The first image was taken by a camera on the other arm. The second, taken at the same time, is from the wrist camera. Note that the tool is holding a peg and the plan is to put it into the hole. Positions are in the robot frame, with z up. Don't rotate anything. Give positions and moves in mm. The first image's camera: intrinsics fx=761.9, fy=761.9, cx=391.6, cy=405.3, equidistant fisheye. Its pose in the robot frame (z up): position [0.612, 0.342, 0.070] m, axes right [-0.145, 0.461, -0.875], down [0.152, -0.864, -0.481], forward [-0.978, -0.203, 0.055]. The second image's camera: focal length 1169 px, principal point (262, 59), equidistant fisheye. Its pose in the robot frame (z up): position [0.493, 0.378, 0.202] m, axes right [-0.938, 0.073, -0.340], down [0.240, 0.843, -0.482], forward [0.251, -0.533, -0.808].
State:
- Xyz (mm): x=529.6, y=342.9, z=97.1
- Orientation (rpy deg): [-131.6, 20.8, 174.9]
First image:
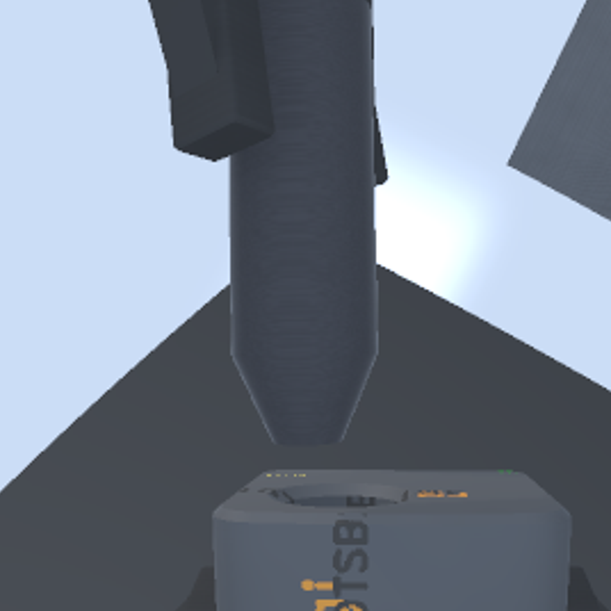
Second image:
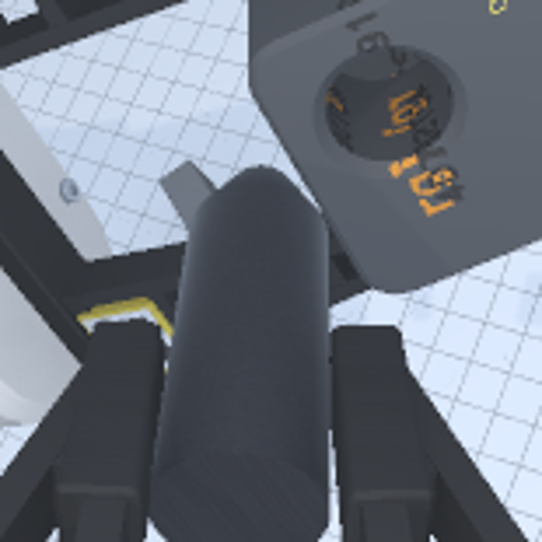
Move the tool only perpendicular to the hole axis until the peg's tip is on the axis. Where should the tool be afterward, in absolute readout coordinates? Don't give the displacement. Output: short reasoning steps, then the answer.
Now at x=529.6, y=342.9, z=97.1
Move by x=-16.9, y=-1.5, z=-1.0
x: 529.6 - 16.9 = 512.7
y: 342.9 - 1.5 = 341.4
z: 97.1 - 1.0 = 96.1
=> x=512.7, y=341.4, z=96.1
